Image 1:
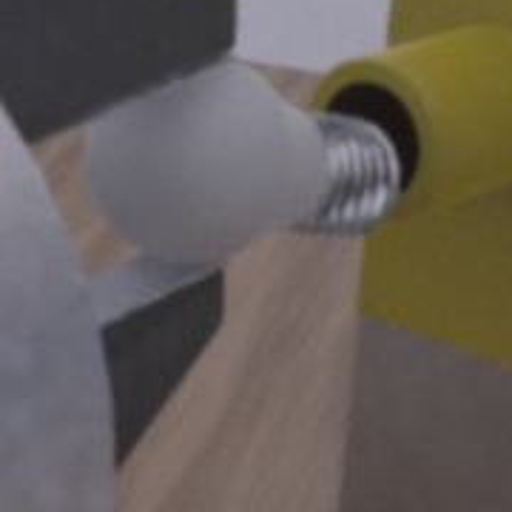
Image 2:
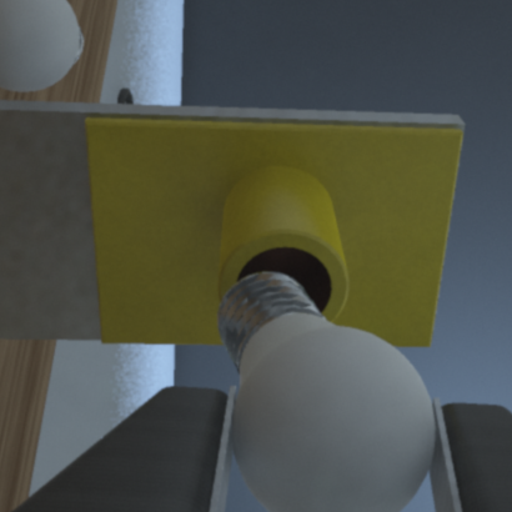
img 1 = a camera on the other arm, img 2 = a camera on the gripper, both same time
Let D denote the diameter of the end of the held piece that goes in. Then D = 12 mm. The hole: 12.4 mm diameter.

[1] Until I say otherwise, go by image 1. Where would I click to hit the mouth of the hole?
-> [369, 141]
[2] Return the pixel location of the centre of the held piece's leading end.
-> [353, 179]
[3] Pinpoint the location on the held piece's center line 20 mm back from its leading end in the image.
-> [223, 161]
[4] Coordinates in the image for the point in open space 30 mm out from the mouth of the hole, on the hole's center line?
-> [176, 202]
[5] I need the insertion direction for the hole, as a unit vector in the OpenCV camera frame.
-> [0.63, -0.14, 0.76]
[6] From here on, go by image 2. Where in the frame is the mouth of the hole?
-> [283, 289]
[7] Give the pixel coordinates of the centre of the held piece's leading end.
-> [261, 312]
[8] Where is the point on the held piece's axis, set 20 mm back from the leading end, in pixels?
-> [316, 401]
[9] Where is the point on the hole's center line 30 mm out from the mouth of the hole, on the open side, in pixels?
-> [295, 452]
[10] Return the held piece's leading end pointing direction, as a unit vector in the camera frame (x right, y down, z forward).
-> [-0.32, -0.37, 0.87]
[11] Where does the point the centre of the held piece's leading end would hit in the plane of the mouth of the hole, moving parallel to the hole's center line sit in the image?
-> [261, 296]
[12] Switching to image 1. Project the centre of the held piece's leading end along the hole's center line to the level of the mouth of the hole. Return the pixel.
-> [376, 172]
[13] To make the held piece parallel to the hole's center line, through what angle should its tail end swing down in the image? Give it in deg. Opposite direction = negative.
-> 16
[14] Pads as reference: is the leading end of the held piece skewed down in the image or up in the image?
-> down
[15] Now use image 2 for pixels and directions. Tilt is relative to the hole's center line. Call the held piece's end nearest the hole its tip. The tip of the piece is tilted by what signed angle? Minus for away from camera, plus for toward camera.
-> -4°
